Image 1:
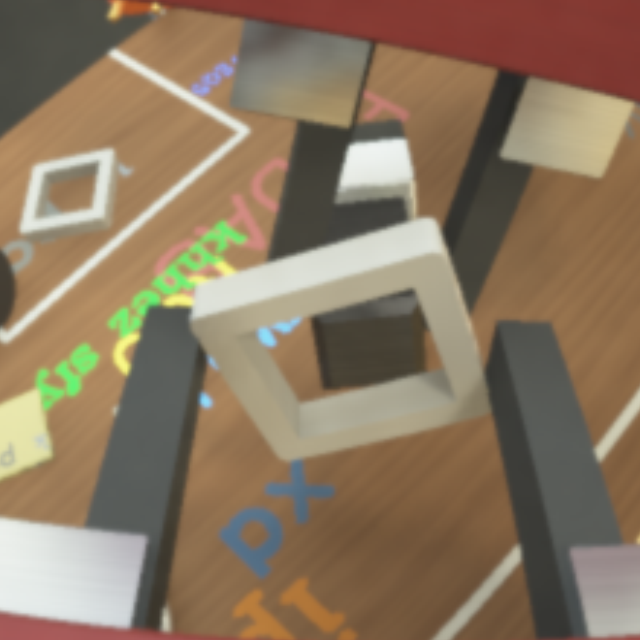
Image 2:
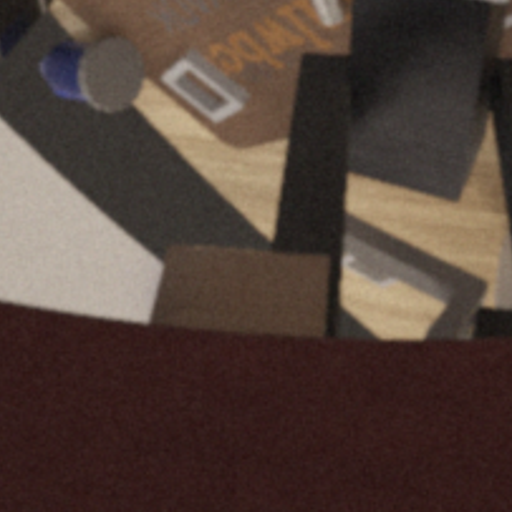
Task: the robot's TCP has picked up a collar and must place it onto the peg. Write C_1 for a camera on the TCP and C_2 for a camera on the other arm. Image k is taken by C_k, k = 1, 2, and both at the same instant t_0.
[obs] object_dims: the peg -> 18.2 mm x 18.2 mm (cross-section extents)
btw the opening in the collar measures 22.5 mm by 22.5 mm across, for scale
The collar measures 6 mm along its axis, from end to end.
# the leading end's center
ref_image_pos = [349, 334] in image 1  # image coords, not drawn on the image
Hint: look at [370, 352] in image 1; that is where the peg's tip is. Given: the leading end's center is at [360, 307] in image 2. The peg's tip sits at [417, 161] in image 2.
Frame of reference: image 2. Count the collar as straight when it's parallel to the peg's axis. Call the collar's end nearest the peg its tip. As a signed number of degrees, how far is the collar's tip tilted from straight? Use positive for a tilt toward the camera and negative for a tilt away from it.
+8°

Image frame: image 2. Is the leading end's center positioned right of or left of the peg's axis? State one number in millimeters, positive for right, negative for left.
-6.7

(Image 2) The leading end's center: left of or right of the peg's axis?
left

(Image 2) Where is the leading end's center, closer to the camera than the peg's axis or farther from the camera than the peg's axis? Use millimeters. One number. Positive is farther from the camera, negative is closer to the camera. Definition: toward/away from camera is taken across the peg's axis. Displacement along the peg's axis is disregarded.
-17.1

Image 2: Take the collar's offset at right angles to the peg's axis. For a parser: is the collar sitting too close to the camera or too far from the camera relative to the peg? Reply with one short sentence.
It is too close to the camera.

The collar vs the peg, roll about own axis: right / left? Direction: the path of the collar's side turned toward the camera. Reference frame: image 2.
left

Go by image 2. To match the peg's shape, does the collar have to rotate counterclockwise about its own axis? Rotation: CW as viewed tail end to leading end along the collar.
no

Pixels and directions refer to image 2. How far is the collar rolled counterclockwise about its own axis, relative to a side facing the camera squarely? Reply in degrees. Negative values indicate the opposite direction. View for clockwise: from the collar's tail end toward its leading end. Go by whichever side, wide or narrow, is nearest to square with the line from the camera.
35

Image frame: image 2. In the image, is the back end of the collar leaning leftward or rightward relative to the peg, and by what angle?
Rightward, 2°

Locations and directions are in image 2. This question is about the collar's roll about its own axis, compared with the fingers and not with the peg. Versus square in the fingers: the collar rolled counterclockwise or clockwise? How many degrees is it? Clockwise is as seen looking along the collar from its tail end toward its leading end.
counterclockwise, 23°
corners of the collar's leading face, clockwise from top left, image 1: [190, 284], [434, 213], [487, 377], [282, 427]
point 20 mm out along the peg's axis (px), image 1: [376, 440]
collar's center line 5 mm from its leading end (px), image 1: [351, 363]
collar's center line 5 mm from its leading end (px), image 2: [361, 322]
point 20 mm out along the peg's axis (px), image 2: [407, 244]
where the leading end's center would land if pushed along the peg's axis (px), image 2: [365, 233]
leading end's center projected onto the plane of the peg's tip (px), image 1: [346, 260]
